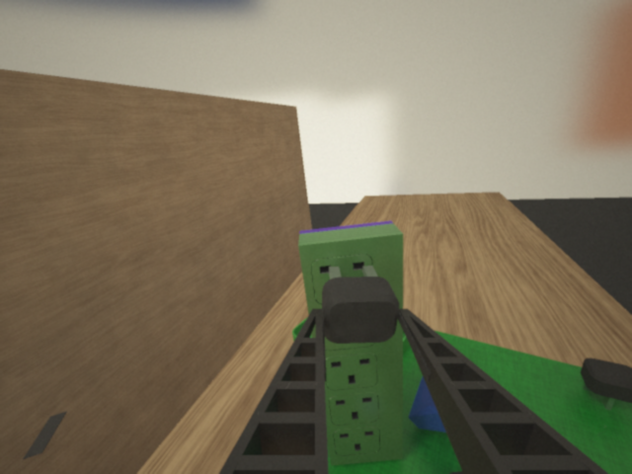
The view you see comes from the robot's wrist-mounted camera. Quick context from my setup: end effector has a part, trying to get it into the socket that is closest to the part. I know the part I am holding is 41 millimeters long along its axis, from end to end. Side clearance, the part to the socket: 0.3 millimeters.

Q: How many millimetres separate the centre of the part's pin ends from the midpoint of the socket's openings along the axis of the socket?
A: 2.2 mm

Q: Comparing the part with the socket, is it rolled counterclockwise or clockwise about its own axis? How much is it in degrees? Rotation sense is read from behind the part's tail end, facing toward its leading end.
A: clockwise, 6°

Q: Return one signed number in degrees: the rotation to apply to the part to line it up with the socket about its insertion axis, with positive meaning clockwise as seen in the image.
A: -6

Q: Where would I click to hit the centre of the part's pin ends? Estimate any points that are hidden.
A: (349, 281)

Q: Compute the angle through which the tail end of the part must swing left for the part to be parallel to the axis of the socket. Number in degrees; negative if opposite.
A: 1

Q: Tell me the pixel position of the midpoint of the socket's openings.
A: (343, 280)

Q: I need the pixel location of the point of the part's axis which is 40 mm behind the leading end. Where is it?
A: (361, 322)

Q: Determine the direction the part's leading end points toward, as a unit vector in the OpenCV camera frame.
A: [-0.04, -0.39, 0.92]

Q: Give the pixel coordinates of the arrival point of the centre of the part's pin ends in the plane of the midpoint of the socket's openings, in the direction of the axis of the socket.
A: (349, 279)

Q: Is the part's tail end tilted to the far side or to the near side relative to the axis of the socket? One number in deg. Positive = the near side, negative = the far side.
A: -3

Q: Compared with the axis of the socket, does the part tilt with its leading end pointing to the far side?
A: no
